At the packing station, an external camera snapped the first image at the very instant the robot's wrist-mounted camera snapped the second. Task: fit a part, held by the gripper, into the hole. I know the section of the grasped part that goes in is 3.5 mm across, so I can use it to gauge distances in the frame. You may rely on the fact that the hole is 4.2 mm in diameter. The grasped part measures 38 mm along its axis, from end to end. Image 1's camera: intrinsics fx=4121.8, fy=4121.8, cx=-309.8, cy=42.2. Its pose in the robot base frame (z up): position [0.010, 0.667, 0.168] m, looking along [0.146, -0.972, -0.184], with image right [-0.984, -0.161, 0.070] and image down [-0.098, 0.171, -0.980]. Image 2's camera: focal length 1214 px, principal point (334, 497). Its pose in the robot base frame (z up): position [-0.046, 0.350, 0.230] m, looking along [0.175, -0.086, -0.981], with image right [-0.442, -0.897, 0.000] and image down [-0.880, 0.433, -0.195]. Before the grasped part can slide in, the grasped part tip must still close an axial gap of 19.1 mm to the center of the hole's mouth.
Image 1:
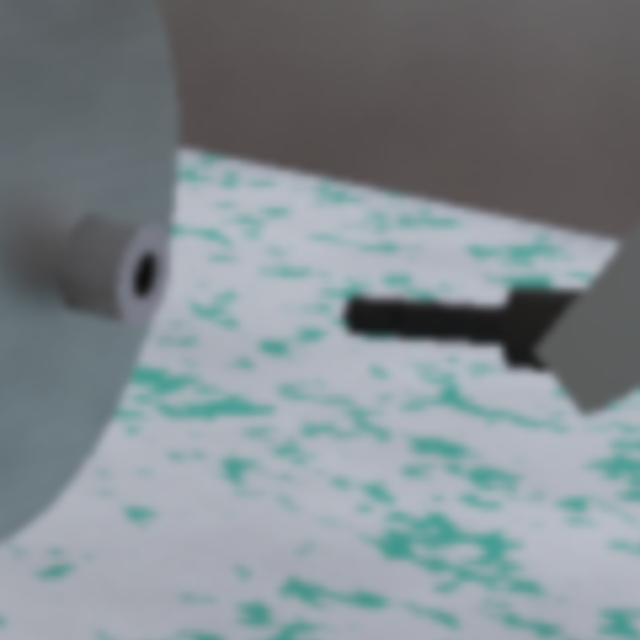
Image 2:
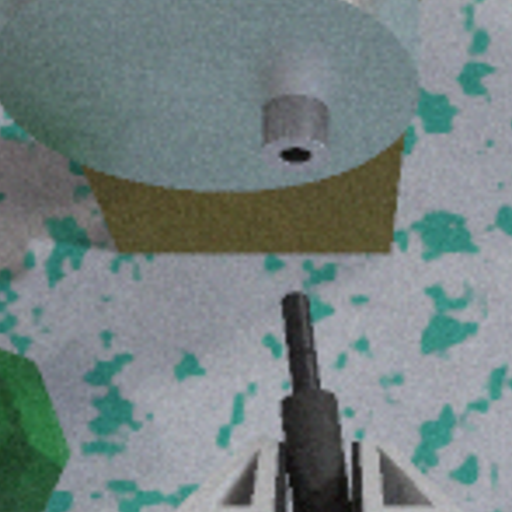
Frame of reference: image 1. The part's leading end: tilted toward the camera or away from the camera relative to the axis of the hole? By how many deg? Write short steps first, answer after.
Leading end at (347, 314)
10 mm back along its center line: (464, 323)
If it were straight, that would be at (458, 339)
The difference has a component of 4.7 px away from the camera
At about 4.88 px/mm, that's 4.7 / 4.88 = 1.0 mm
Its tail end leans asin(1.0 / 10) = 6° that way, so its leading end points toward the camera
=> toward, 6°
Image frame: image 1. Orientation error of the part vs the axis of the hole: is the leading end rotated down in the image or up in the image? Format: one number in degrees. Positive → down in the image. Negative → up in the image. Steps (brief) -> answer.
Leading end at (347, 314)
10 mm back along its center line: (464, 323)
If it were straight, that would be at (458, 339)
The difference has a component of 16.8 px up in the image
At about 12.29 px/mm, that's 16.8 / 12.29 = 1.4 mm
Its tail end leans asin(1.4 / 10) = 8° that way, so its leading end points down in the image
=> 8
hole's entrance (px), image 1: (144, 275)
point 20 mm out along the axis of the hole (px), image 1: (356, 323)
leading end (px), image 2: (294, 296)
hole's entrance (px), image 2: (295, 155)
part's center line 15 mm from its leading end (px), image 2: (309, 408)
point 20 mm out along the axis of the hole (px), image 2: (294, 304)
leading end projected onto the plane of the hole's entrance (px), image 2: (295, 153)
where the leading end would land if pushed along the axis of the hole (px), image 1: (145, 269)
